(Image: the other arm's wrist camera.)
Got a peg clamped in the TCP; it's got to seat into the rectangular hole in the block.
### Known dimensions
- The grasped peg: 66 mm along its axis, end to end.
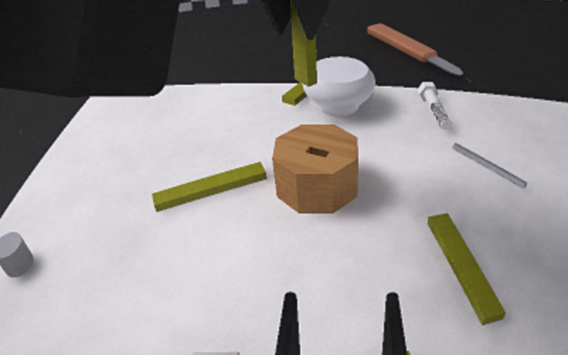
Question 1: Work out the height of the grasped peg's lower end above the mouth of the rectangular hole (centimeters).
4.12 cm
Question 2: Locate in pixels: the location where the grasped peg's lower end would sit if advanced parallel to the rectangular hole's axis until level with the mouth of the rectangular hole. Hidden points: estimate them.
(309, 149)
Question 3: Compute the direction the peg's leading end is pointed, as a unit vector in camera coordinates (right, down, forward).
[0.00, 0.67, 0.74]
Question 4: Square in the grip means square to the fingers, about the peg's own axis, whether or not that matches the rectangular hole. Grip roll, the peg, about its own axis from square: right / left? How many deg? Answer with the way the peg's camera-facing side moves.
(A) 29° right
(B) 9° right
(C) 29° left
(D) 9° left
C
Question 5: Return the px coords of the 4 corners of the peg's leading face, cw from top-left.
(294, 78), (303, 75), (317, 83), (308, 87)
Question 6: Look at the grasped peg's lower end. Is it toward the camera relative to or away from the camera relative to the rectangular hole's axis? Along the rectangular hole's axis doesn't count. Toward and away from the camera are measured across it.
Away
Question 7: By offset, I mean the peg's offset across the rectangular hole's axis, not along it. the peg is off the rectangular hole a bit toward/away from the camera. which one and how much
away, 2.1 mm
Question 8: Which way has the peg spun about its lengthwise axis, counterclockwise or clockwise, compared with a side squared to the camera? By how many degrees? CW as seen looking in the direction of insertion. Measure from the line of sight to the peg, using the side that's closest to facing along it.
Counterclockwise, 34°
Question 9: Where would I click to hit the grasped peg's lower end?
(306, 80)
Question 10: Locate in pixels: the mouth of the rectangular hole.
(317, 151)
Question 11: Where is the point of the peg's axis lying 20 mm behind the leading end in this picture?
(304, 43)
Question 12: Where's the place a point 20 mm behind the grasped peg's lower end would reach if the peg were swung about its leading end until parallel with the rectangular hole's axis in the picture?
(304, 43)
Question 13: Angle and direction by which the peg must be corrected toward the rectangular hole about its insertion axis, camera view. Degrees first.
28° counterclockwise
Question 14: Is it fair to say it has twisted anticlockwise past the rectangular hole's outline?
No
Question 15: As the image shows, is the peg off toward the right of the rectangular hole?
No
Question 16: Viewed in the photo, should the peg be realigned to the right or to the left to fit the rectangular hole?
Right
